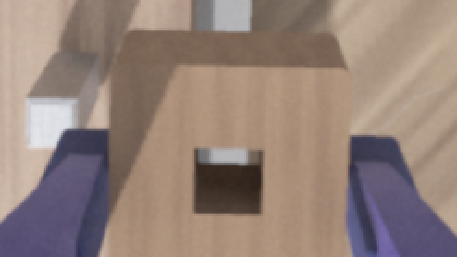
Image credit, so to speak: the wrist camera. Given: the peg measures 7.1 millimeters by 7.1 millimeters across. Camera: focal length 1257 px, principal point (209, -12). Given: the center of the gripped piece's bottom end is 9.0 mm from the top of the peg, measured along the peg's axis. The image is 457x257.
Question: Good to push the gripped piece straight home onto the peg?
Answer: No. Move the gripped piece 23.2 mm left and 7.9 mm away from the camera. Then slide it straight on.
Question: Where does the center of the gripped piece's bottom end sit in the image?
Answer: (229, 133)
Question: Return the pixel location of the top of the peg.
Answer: (51, 125)
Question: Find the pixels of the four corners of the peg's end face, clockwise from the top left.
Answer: (31, 105), (71, 106), (71, 144), (31, 143)
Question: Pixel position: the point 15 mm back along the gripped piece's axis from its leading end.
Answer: (228, 170)
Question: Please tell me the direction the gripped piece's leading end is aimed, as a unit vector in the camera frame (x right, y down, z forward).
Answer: [0.02, -0.18, 0.98]
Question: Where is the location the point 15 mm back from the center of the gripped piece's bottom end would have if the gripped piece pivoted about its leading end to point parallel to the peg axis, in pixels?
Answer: (228, 171)
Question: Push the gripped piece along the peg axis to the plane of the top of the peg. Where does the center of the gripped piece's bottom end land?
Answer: (229, 113)
